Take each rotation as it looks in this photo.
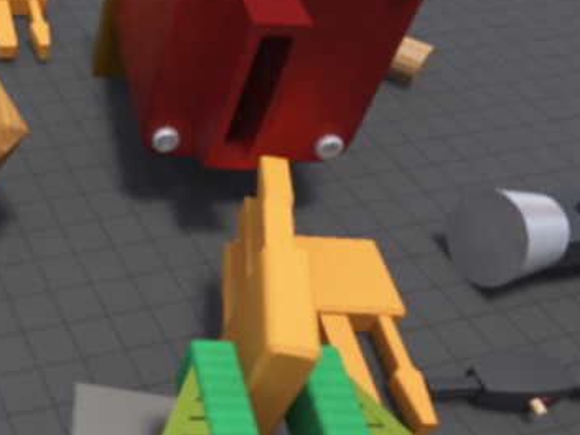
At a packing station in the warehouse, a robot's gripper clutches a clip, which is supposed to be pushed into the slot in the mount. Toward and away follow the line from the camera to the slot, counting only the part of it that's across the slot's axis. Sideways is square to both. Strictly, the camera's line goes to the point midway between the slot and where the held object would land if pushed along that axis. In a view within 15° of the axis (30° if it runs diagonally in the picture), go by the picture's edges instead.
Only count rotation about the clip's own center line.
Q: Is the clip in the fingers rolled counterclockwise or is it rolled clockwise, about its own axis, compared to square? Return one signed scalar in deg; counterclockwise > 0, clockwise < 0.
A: 0
